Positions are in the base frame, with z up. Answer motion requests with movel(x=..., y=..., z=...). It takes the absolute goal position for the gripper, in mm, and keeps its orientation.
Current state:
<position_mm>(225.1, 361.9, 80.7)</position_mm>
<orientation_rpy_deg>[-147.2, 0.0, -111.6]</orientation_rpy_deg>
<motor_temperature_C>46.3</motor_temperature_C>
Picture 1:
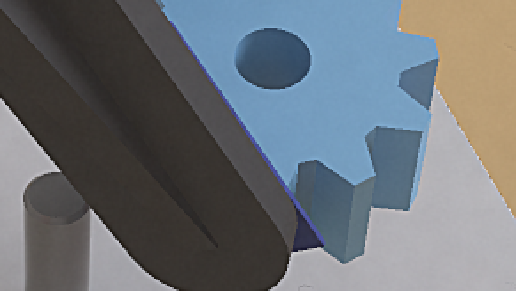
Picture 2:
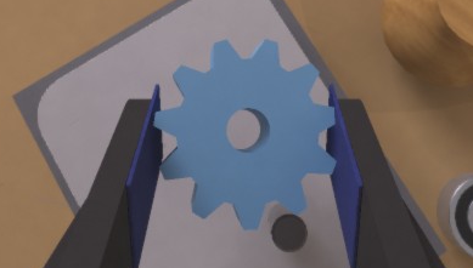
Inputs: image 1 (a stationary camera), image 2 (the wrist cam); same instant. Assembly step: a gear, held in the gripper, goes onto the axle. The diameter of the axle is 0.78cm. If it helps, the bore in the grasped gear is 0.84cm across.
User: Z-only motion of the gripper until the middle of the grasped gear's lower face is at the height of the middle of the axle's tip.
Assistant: movel(x=225.1, y=361.9, z=76.2)
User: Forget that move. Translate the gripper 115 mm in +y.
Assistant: movel(x=225.1, y=476.9, z=80.7)
